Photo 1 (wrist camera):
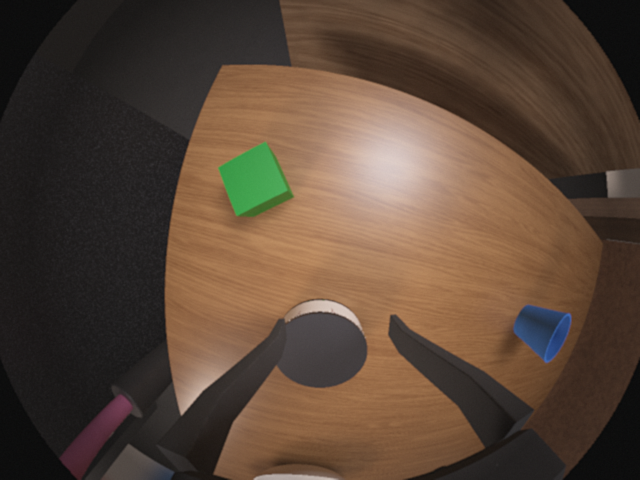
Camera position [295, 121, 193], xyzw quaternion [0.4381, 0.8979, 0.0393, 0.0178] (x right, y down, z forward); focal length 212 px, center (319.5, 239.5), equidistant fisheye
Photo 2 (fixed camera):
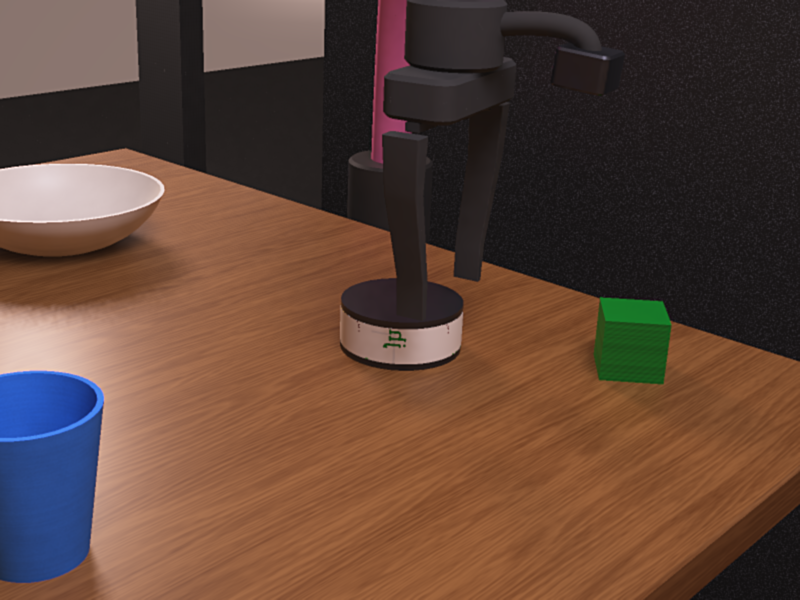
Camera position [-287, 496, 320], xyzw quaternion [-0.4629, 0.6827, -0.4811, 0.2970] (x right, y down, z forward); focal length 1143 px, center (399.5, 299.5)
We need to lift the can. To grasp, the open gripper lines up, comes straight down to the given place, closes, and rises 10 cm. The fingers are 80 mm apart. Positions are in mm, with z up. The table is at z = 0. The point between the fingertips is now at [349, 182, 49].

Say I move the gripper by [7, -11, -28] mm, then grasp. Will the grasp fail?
Yes
